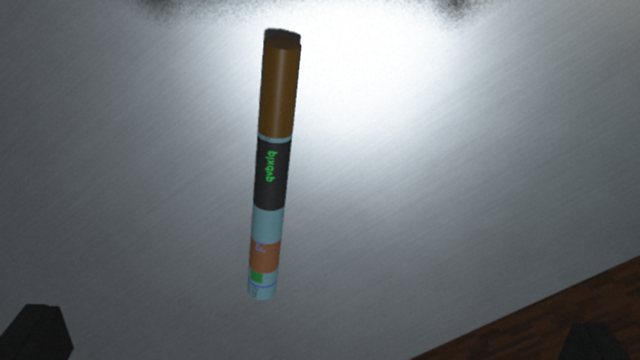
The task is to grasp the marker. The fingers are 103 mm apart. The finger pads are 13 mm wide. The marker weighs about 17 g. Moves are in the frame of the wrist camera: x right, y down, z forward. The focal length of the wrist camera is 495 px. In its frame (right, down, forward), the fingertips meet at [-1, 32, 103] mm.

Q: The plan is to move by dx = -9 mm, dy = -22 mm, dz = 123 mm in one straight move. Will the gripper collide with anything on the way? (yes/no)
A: no

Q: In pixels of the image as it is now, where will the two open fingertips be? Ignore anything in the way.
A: [186, 198] and [411, 205]

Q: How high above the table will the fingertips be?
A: 24 mm
